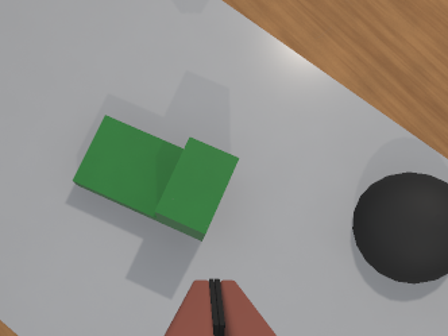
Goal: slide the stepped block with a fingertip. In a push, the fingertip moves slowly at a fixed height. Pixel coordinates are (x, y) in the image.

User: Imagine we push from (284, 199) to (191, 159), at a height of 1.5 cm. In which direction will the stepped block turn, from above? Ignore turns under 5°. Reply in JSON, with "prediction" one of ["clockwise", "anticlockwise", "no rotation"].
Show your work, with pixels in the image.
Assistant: In the image, it goes mostly left.
The center of mass is at (169, 182).
The push's line passes above the center of mass.
Pushing left, above the center of mass, turns it counterclockwise.
Answer: {"prediction": "anticlockwise"}
